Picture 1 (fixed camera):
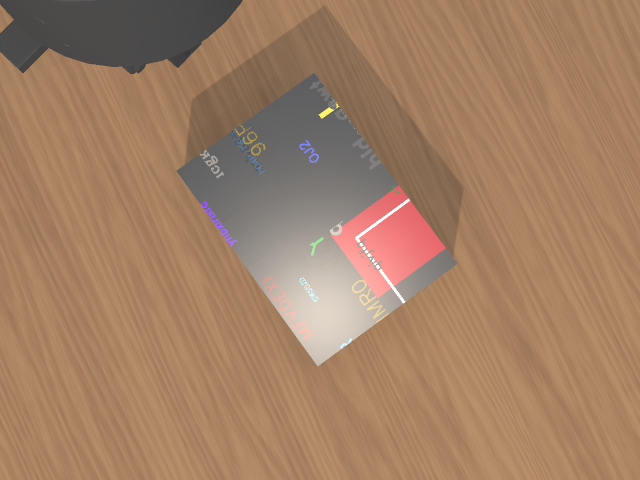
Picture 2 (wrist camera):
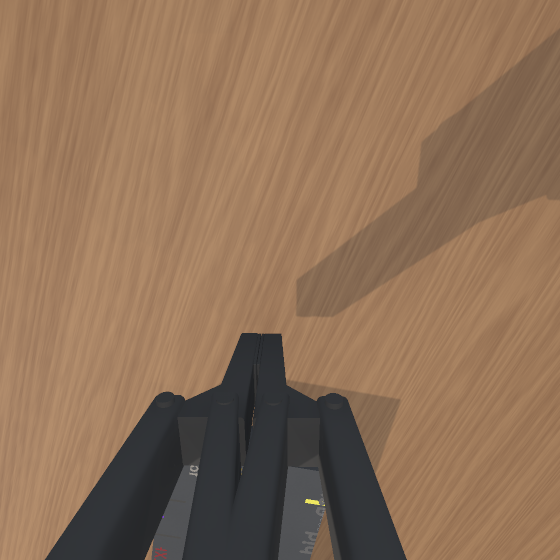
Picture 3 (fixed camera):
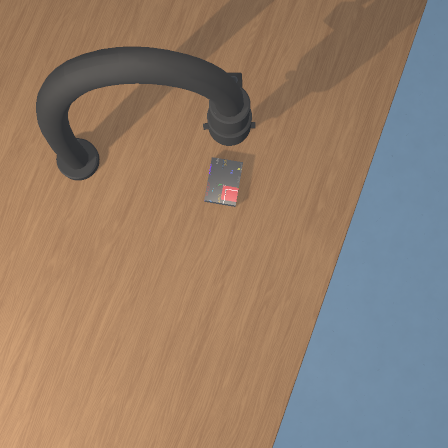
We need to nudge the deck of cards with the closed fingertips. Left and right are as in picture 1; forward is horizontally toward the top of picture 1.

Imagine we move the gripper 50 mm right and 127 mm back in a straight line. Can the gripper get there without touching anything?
No.
